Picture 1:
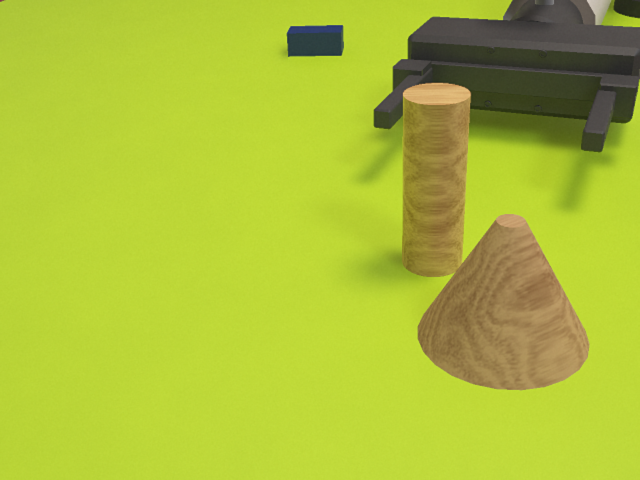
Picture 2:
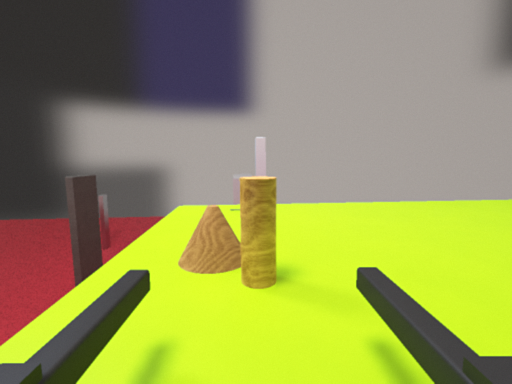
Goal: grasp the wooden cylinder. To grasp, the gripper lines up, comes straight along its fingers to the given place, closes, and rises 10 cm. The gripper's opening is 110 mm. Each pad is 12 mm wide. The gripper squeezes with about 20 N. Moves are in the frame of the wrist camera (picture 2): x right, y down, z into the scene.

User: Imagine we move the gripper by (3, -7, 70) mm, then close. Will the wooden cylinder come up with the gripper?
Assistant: No
